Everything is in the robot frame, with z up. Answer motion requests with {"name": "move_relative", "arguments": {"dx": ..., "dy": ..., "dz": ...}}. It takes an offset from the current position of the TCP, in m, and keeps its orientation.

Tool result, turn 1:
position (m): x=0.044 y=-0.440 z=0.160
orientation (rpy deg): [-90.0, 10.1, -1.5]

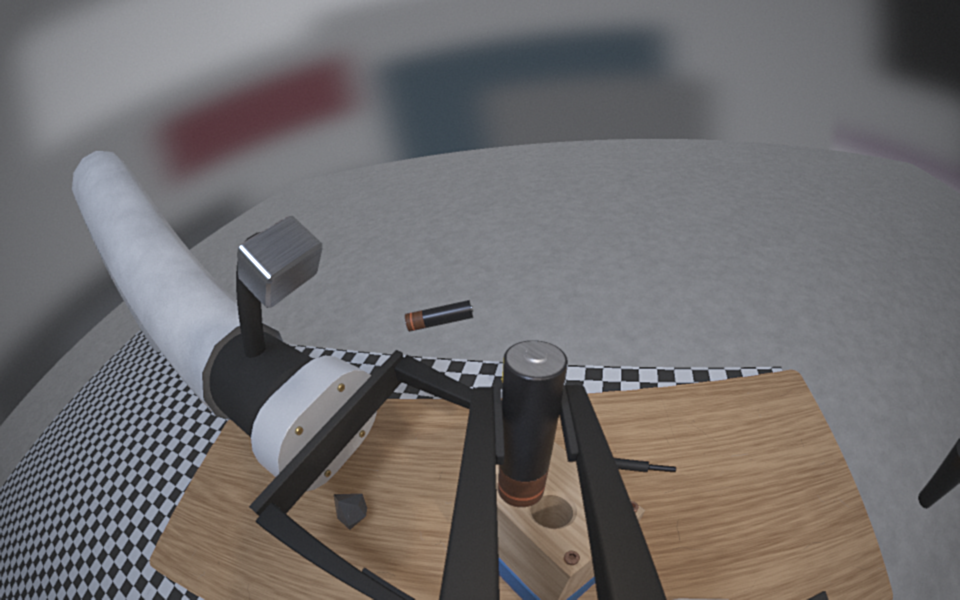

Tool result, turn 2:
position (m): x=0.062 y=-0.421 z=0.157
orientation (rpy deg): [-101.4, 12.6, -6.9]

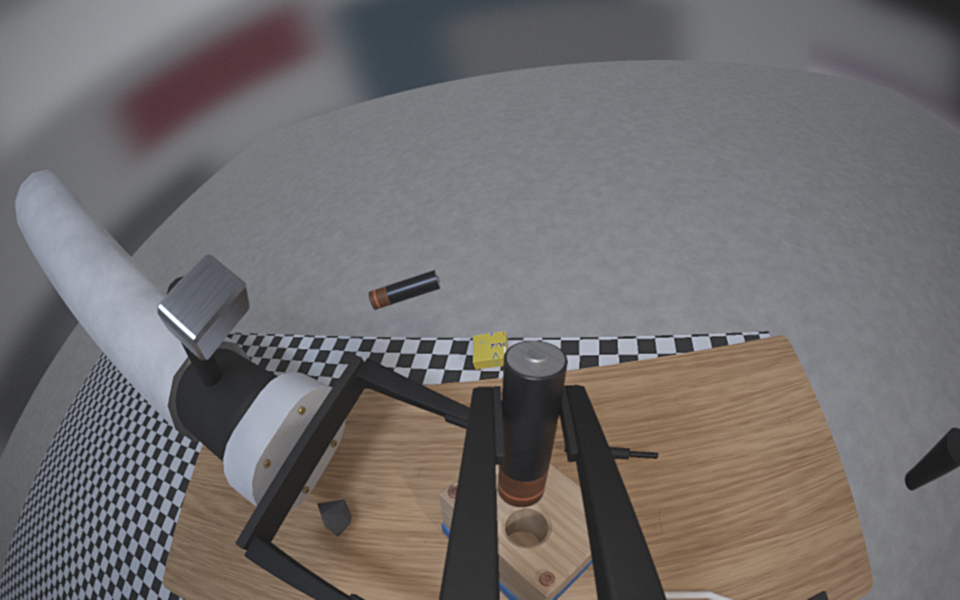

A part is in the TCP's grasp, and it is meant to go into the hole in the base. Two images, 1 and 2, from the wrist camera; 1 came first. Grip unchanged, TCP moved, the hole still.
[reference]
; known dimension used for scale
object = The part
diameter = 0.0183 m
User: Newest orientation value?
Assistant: [-101.4, 12.6, -6.9]
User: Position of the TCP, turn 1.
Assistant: x=0.044 y=-0.440 z=0.160
